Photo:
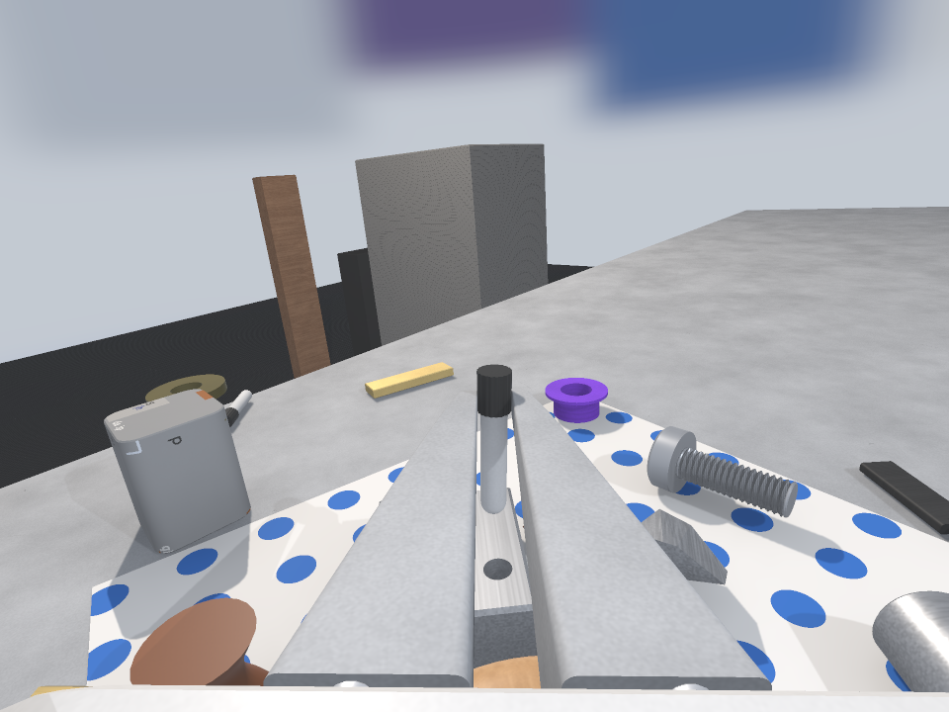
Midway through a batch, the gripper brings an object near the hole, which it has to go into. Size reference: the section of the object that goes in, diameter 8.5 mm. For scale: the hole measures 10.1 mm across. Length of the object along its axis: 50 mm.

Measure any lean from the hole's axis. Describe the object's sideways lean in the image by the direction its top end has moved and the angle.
Right, 4°
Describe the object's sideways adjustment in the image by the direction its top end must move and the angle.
Left, 4°
